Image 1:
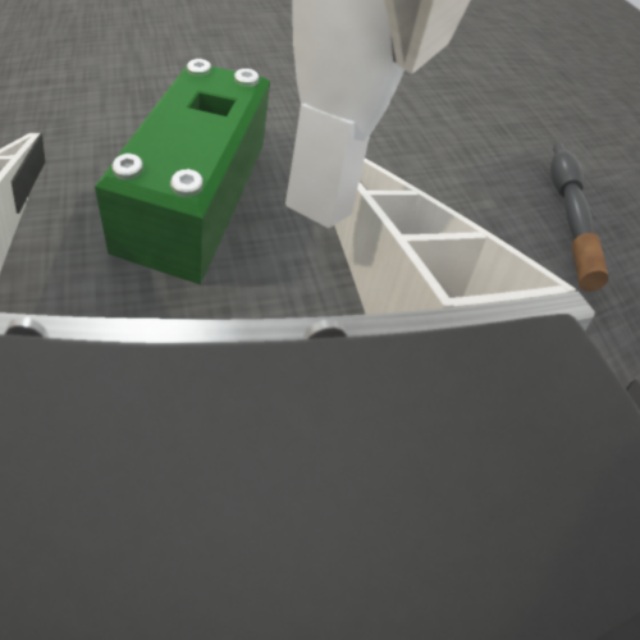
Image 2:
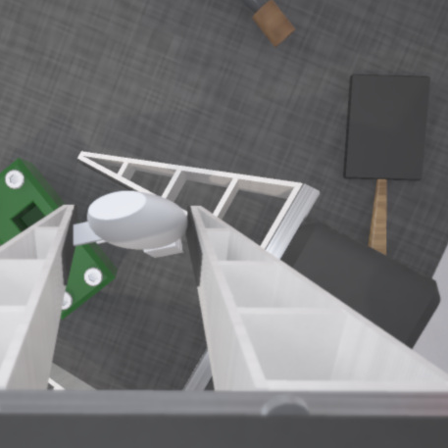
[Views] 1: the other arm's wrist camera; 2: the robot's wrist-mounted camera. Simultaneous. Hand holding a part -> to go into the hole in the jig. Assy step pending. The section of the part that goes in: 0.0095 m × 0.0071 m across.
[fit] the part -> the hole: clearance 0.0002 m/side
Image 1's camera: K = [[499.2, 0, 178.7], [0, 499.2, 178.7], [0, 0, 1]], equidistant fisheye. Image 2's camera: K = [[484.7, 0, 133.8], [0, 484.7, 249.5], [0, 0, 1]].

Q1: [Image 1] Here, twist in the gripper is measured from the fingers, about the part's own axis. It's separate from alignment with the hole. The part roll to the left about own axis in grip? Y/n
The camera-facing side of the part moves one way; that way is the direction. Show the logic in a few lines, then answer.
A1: Across its leading end, its midline runs from (298, 200) to (339, 221)
Square in the fingers, that would run from (301, 199) to (336, 223)
So it's rolled about 10° to the right
=> no
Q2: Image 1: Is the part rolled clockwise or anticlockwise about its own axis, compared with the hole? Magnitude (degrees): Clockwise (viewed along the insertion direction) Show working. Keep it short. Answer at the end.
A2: Across its leading end, its midline runs from (298, 200) to (339, 221)
Matched to the hole, that would run from (293, 205) to (343, 216)
So it's rolled about 27° clockwise
=> 27 deg clockwise
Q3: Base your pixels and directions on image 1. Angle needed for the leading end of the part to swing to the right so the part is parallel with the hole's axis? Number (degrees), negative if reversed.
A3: 1
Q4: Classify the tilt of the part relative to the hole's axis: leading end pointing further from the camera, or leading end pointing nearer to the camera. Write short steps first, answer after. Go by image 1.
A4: If it were straight, the part would be seen about 44° from end-on
It's seen about 62° from end-on
Its back end leans 62 - 44 = 18° further from the camera, so its leading end points nearer to the camera
=> nearer
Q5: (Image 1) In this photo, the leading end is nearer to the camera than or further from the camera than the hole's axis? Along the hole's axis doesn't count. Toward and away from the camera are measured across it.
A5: nearer
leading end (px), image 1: (318, 210)
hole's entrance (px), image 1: (212, 102)
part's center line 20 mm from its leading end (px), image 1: (338, 101)
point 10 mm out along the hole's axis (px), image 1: (213, 68)
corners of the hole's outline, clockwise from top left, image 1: (199, 91), (235, 99), (226, 115), (188, 106)
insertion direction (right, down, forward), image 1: [0.02, 0.72, 0.69]
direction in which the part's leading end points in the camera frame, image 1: [-0.05, 0.89, 0.45]
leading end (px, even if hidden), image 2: (167, 244)
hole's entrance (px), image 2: (28, 218)
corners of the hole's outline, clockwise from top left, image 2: (10, 219), (33, 201), (46, 218), (24, 236)
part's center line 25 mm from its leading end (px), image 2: (153, 234)
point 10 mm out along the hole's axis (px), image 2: (22, 219)
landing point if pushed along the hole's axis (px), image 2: (165, 242)
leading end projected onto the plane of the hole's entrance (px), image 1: (309, 245)
